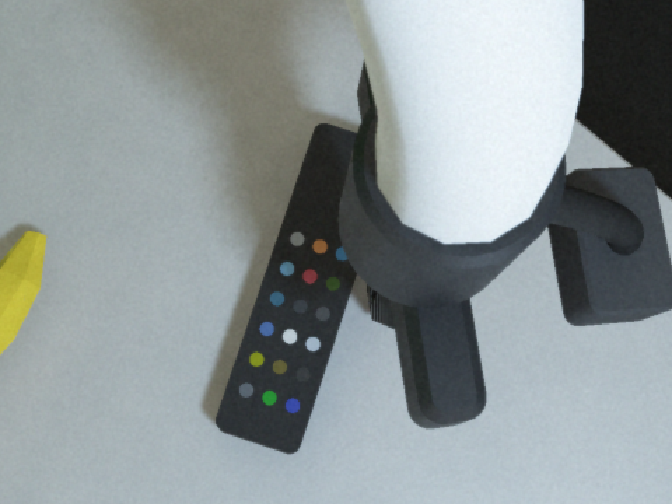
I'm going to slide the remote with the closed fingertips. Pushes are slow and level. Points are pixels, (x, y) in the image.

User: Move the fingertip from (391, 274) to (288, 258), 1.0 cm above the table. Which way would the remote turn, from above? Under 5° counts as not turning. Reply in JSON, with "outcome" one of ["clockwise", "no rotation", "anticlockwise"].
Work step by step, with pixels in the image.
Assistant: In the image, it goes mostly left.
The center of mass is at (306, 287).
The push's line passes above the center of mass.
Pushing left, above the center of mass, turns it counterclockwise.
Answer: {"outcome": "anticlockwise"}
